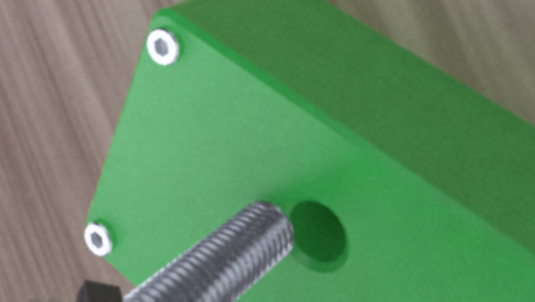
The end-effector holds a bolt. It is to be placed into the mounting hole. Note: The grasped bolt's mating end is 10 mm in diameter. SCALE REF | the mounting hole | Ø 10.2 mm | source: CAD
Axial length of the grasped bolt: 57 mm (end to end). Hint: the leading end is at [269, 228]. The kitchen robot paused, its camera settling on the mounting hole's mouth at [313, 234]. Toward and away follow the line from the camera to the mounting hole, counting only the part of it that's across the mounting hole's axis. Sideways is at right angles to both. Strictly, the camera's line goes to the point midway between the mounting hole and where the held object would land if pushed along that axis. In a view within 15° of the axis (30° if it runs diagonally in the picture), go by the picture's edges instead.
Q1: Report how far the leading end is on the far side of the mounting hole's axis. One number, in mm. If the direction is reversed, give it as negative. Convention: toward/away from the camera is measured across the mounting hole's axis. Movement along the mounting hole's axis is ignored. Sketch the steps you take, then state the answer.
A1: Leading end at [269, 228], mounting hole at [313, 234]
Gap along the axis ≈ 0.2 mm
Pushed straight in, it lands at [269, 227]
Its miss has a component of 30.0 px further from the camera
Scale that way ≈ 4.75 px/mm
Offset = 30.0 / 4.75 = 6.3 mm
Answer: 6.3
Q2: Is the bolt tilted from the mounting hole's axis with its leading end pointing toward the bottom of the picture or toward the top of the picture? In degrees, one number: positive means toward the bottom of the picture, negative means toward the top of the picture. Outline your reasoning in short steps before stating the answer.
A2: Leading end at [269, 228]
20 mm back along its center line: [198, 285]
If it were straight, that would be at [198, 285]
The difference has a component of 0.0 px toward the top of the picture
At about 7.27 px/mm, that's 0.0 / 7.27 = 0.0 mm
Its back end leans asin(0.0 / 20) = 0° that way
Answer: 0
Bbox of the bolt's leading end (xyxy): [244, 199, 295, 256]
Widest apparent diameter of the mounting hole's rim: 69 px
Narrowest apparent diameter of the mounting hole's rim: 50 px
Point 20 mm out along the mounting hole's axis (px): [244, 295]
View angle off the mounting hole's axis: 40°
